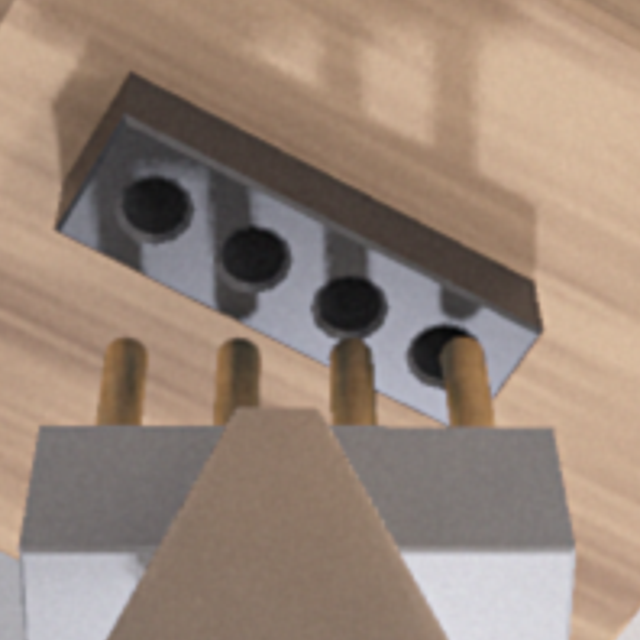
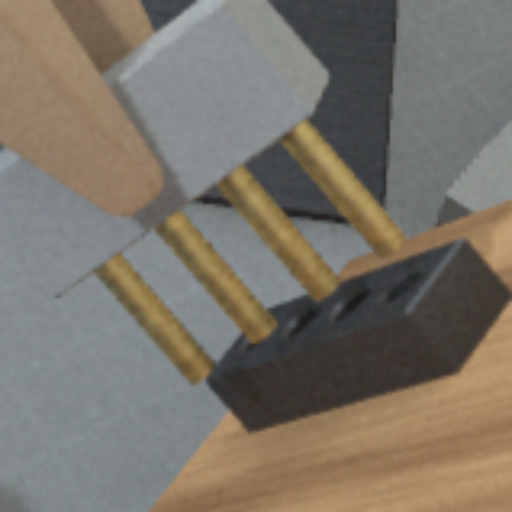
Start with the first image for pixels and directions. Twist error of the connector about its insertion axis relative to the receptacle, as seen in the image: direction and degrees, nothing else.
counterclockwise 30°

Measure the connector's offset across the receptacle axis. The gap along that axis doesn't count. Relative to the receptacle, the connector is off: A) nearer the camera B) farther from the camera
B

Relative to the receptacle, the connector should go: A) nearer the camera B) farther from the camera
A

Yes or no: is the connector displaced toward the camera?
No
